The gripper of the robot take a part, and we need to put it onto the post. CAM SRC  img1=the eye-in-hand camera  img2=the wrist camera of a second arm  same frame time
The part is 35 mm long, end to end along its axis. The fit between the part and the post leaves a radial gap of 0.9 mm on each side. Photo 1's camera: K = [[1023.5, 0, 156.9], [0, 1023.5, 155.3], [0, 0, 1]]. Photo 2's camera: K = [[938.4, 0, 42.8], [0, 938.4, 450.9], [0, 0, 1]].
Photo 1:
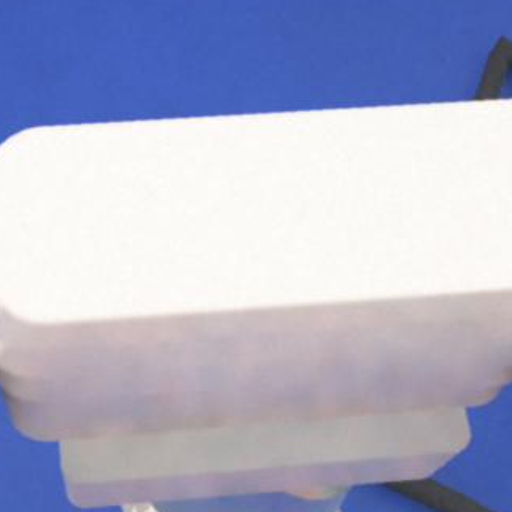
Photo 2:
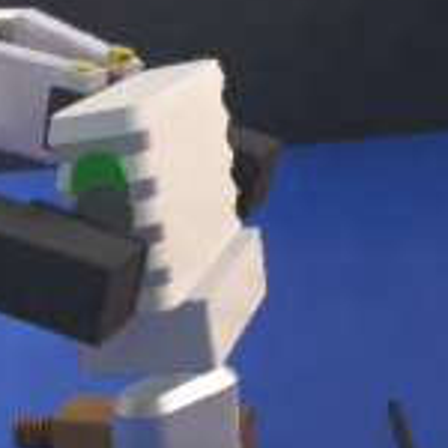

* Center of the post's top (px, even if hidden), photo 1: (254, 409)
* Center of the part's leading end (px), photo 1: (239, 377)
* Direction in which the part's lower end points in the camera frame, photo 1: [-0.03, 0.48, 0.87]
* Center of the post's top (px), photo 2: (173, 378)
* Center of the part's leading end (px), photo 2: (178, 331)
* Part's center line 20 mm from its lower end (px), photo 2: (157, 200)
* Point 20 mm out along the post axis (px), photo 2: (163, 249)
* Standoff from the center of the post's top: 6.8 mm
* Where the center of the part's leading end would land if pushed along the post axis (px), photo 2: (181, 373)
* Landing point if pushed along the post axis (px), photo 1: (234, 403)
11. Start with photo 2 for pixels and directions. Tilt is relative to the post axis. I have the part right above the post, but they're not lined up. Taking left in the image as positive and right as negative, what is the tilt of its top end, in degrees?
4°
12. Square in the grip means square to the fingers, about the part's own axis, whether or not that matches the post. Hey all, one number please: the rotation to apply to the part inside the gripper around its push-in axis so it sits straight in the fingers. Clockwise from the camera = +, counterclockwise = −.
6°
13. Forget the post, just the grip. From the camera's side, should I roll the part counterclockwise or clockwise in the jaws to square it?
clockwise
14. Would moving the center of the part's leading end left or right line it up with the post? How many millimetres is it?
1.3 mm left
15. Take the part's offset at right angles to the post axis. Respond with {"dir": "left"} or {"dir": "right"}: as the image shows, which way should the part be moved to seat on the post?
{"dir": "left"}
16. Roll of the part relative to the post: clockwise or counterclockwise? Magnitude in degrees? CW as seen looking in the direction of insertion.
30° counterclockwise
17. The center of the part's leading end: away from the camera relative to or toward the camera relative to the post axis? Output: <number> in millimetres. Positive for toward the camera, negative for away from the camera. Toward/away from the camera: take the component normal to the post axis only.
-1.5
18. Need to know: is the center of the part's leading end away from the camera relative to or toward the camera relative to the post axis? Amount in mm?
1.5 mm away
